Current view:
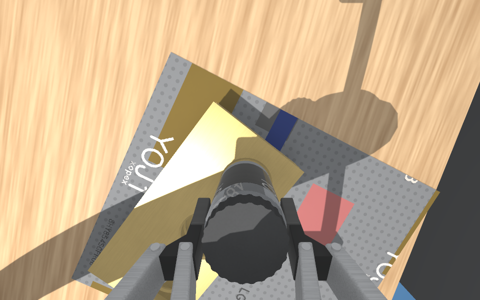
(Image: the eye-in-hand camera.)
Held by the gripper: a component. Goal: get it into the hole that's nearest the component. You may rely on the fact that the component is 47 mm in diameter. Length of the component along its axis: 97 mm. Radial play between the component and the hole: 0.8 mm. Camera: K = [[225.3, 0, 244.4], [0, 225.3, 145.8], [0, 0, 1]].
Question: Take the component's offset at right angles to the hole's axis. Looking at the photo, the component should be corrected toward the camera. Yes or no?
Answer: No
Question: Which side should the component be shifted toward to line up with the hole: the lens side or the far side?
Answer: the far side
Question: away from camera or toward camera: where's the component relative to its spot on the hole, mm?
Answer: toward camera, 3.2 mm
